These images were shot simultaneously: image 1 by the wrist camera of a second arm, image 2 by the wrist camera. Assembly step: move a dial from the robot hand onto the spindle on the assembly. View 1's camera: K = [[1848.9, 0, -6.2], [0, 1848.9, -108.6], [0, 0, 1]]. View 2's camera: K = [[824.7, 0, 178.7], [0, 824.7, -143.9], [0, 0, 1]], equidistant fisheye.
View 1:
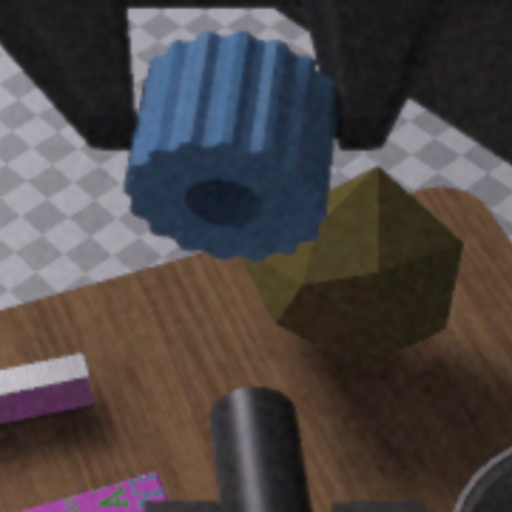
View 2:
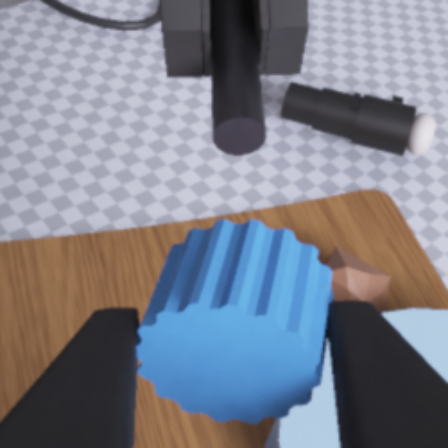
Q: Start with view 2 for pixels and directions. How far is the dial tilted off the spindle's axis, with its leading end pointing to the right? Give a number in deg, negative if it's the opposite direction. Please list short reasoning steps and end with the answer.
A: Leading end at (247, 282)
10 mm back along its center line: (231, 344)
If it were straight, that would be at (251, 355)
The difference has a component of 19.1 px to the left
At about 9.51 px/mm, that's 19.1 / 9.51 = 2.0 mm
Its tail end leans asin(2.0 / 10) = 12° that way, so its leading end points to the right
=> 12
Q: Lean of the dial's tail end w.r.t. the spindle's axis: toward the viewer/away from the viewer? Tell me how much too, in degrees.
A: Toward, 11 deg
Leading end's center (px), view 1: (223, 203)
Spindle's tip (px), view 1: (252, 415)
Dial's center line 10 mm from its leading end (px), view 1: (236, 121)
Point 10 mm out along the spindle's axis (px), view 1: (240, 324)
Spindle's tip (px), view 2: (239, 137)
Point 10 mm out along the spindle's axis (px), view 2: (242, 190)
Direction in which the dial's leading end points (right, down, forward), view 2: [0.23, -0.24, 0.94]
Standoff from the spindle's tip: 24.9 mm
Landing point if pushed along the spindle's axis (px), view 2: (239, 136)
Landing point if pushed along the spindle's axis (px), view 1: (253, 414)
